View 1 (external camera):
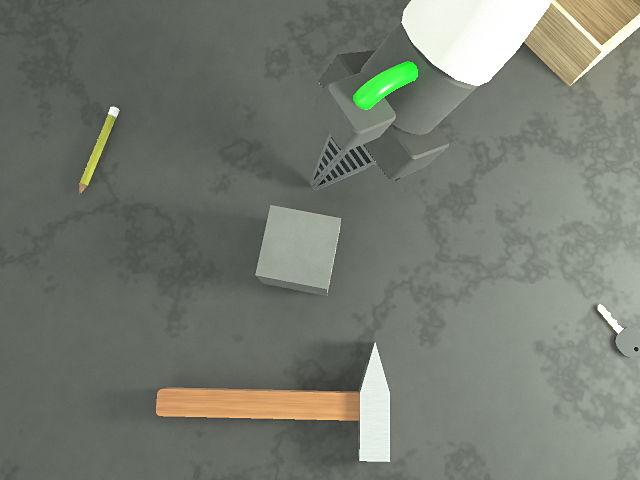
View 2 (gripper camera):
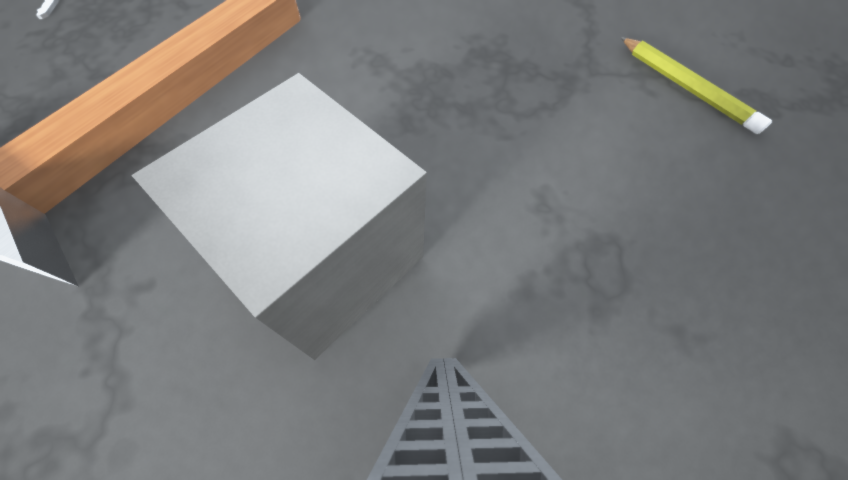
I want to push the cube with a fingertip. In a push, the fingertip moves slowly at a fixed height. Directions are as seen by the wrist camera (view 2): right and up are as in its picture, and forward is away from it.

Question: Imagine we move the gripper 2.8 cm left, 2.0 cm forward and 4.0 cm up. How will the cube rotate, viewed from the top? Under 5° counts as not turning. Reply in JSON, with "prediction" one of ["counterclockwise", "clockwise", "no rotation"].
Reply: {"prediction": "counterclockwise"}
